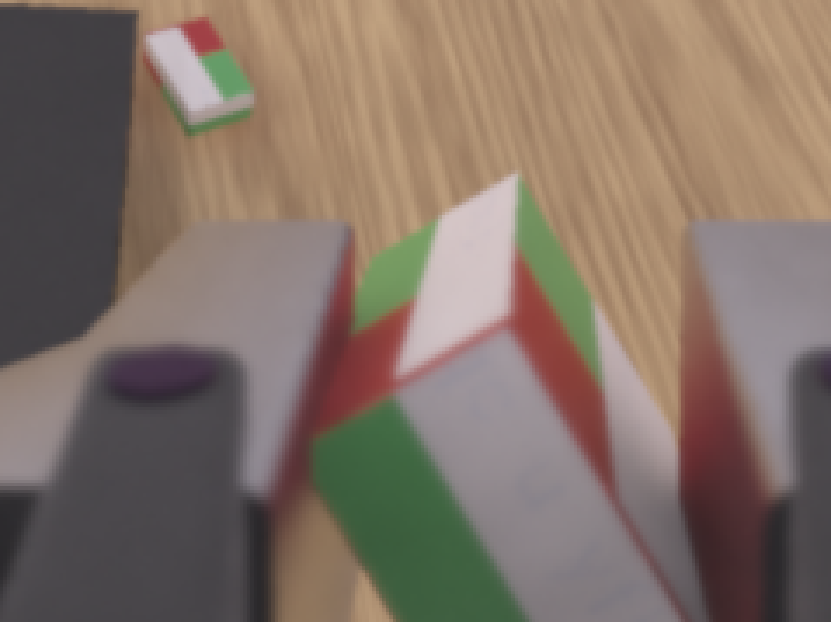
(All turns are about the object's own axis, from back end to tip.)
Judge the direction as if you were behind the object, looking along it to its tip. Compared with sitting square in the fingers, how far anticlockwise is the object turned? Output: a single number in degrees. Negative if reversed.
30.6
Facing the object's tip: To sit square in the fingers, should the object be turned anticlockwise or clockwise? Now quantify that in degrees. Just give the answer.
Anticlockwise, 30.6°
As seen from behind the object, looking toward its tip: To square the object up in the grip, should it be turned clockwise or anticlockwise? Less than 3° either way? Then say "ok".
Clockwise
